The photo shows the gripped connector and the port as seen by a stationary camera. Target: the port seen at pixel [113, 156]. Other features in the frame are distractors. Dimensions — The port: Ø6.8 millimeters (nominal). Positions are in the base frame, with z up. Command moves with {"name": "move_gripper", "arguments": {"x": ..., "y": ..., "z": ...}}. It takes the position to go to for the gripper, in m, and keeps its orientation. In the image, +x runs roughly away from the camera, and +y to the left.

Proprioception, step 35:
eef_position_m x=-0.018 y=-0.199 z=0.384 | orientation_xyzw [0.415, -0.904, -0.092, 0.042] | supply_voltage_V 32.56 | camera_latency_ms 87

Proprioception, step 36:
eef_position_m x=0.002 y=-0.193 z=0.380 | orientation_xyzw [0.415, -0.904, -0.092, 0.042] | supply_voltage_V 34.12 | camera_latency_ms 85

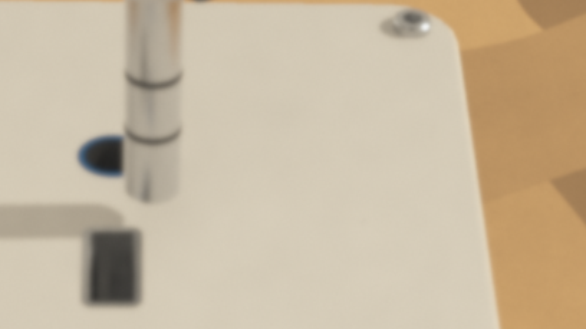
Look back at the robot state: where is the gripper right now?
x=0.002 y=-0.193 z=0.380

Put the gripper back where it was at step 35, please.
{"name": "move_gripper", "arguments": {"x": -0.018, "y": -0.199, "z": 0.384}}

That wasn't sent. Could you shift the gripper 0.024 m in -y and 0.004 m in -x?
{"name": "move_gripper", "arguments": {"x": -0.002, "y": -0.217, "z": 0.380}}

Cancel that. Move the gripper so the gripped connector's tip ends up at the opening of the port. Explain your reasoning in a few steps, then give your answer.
Now at x=0.002 y=-0.193 z=0.380
Move by x=0.012 y=0.004 z=-0.004
x: 0.002 + 0.012 = 0.014
y: -0.193 + 0.004 = -0.189
z: 0.380 - 0.004 = 0.376
Answer: {"name": "move_gripper", "arguments": {"x": 0.014, "y": -0.189, "z": 0.376}}
